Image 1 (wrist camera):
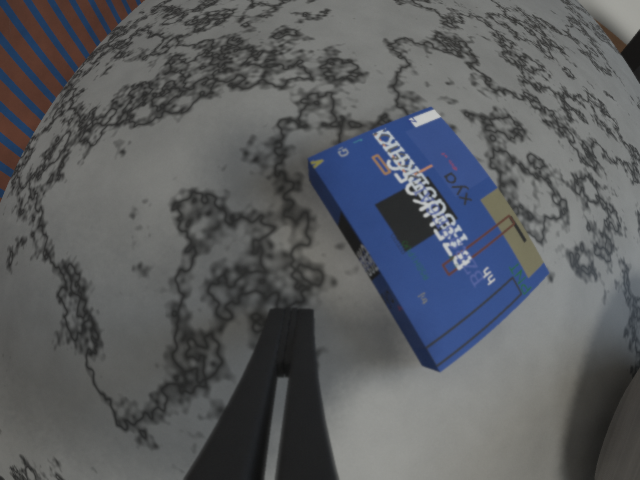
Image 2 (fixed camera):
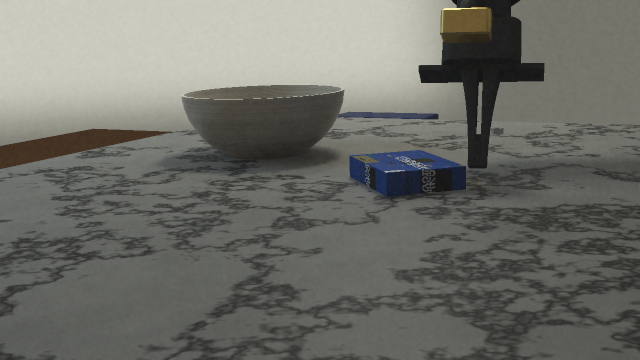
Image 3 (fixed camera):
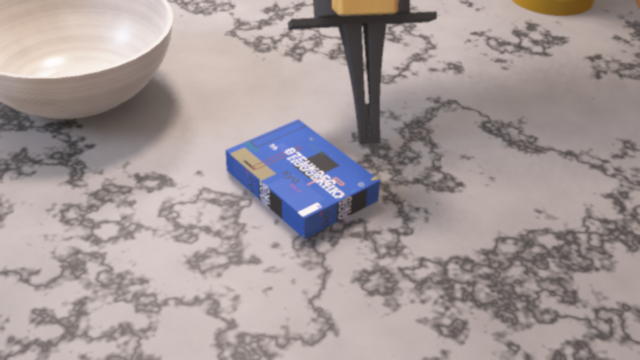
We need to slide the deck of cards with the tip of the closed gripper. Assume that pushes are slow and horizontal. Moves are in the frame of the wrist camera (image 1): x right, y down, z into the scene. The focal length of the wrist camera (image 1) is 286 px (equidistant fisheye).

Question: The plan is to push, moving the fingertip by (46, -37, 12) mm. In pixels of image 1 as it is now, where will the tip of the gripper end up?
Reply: (403, 218)

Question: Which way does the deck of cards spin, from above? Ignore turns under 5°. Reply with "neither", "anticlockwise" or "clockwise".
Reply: clockwise

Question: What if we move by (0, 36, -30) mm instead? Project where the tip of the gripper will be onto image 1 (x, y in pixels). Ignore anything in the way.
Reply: (287, 441)

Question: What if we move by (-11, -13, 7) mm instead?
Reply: (267, 276)

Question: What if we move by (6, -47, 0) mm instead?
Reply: (309, 189)

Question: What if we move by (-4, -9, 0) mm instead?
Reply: (281, 290)
